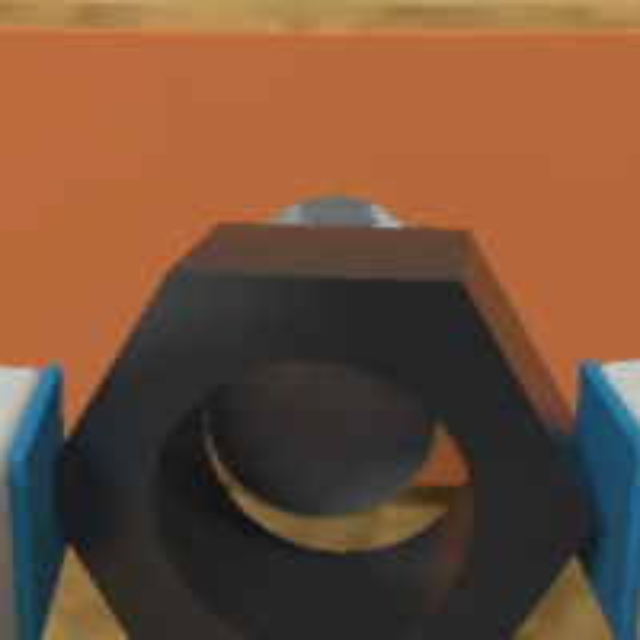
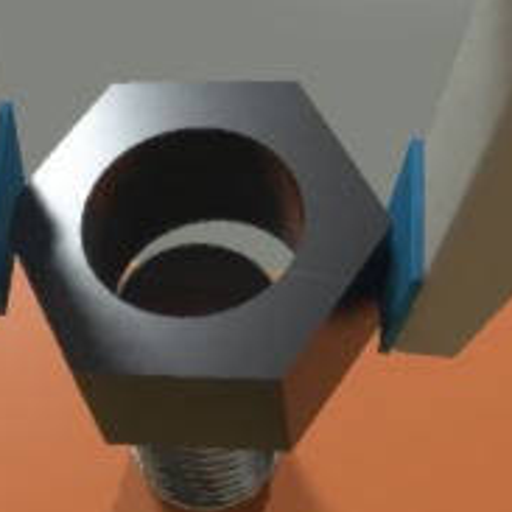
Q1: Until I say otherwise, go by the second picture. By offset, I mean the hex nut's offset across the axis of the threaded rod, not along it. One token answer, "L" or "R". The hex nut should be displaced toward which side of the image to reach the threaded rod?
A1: L
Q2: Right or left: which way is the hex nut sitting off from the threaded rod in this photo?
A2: right
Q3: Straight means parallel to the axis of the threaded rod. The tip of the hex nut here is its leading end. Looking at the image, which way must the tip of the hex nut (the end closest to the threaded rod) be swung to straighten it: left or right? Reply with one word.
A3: left
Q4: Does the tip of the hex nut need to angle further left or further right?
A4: Further left
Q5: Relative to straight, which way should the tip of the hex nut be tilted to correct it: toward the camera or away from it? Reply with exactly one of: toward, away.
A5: away
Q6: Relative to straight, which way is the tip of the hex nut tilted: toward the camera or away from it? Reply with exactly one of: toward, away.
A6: toward
